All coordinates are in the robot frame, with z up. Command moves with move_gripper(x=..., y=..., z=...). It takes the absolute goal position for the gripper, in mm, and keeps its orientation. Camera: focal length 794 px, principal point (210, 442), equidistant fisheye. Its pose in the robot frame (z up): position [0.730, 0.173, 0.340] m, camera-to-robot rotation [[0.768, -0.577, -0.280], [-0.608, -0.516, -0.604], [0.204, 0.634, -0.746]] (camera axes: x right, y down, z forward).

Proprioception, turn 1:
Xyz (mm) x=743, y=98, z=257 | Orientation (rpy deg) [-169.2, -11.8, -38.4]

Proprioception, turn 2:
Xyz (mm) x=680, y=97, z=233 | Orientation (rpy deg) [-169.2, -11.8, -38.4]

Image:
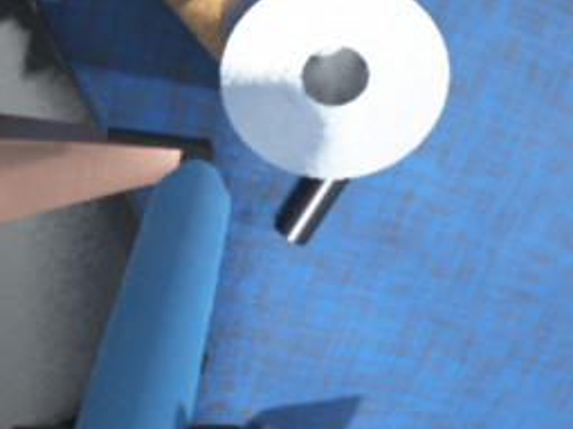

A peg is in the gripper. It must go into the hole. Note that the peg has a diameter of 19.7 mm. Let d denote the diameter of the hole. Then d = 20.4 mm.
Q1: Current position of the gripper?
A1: x=680, y=97, z=233

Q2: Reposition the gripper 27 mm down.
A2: move_gripper(x=680, y=97, z=206)

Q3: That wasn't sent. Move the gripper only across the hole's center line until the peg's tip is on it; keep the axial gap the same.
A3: move_gripper(x=719, y=85, z=243)

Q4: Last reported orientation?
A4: [-169.2, -11.8, -38.4]
